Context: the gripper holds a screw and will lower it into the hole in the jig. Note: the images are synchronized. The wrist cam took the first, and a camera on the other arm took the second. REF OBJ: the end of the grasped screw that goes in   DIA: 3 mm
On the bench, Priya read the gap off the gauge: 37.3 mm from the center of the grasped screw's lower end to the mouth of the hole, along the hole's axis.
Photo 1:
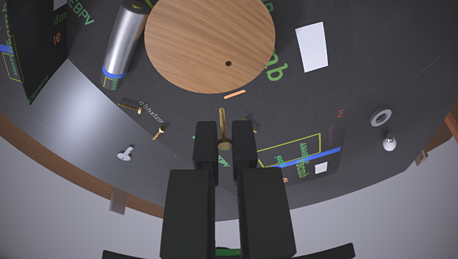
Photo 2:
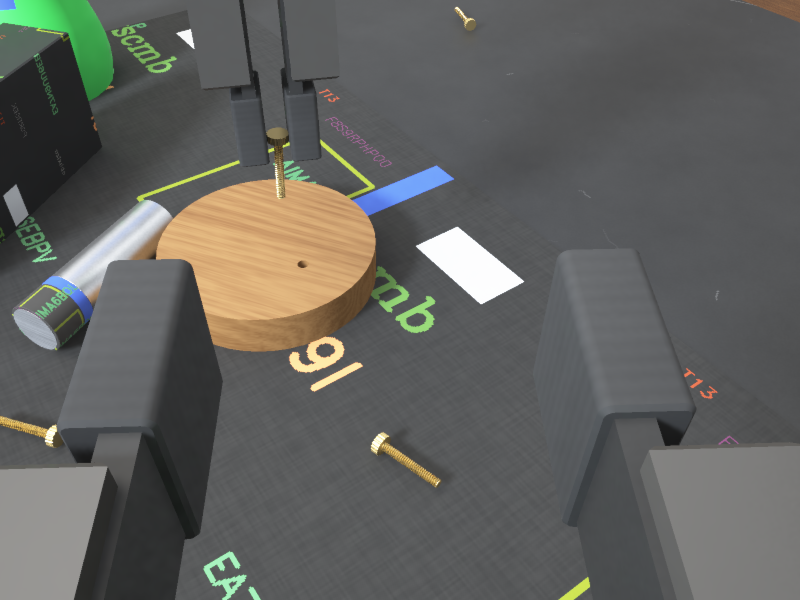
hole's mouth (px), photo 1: (228, 63)
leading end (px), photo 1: (221, 109)
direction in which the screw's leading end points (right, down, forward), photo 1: [-0.09, -0.79, 0.61]
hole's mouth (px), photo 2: (303, 264)
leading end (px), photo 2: (281, 196)
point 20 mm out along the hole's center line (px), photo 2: (298, 222)
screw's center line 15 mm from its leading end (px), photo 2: (279, 159)
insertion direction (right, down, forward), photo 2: [-0.01, 0.73, 0.69]
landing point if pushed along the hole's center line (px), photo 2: (290, 277)
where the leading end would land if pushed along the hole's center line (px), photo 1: (221, 71)

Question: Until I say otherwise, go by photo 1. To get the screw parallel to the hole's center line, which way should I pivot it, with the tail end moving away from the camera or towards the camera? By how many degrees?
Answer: 0°

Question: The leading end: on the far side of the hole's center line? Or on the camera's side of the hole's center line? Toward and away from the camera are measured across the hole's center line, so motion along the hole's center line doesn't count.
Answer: far side

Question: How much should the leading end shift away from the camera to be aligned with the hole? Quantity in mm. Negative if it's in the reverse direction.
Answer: -6.5

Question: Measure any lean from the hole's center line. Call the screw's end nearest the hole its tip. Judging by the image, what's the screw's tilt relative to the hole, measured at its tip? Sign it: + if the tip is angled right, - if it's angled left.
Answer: -3°

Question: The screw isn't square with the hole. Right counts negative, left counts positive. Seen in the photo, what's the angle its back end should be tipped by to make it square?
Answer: 3°

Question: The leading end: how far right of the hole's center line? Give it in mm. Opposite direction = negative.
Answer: -5.5

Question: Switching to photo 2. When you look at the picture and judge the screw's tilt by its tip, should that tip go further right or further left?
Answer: The tip should go further right.

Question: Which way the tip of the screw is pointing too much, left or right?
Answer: It points too much to the left.
